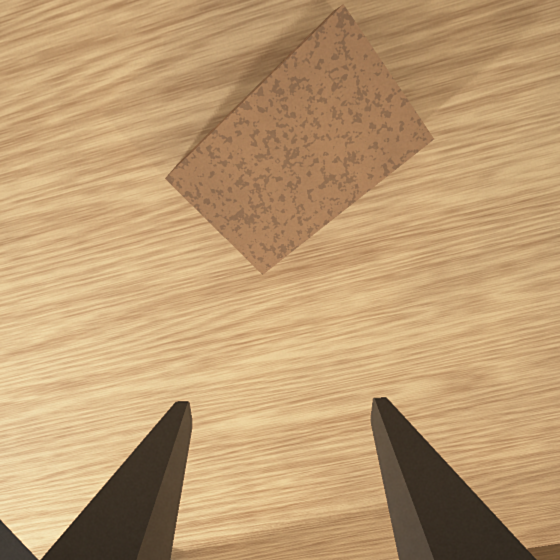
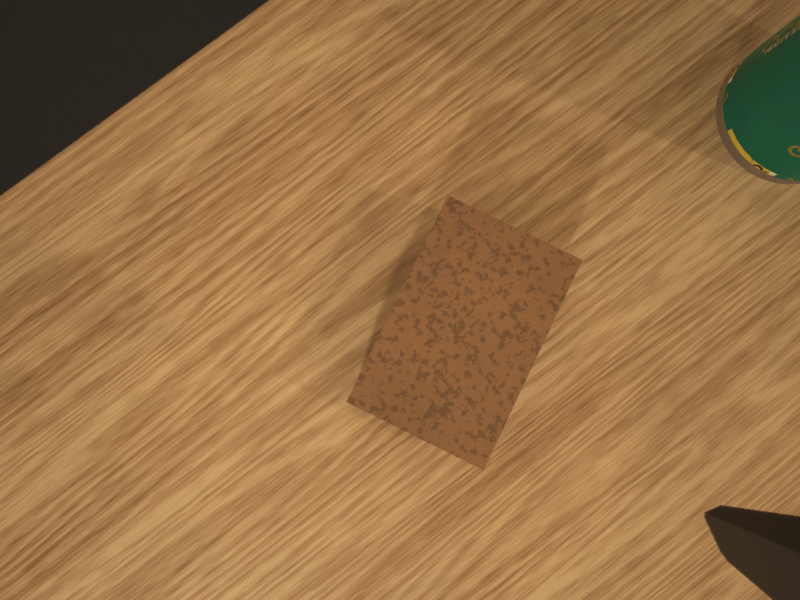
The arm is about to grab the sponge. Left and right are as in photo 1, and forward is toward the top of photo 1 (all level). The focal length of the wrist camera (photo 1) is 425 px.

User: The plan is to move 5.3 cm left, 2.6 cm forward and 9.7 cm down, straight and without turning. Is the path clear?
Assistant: No.
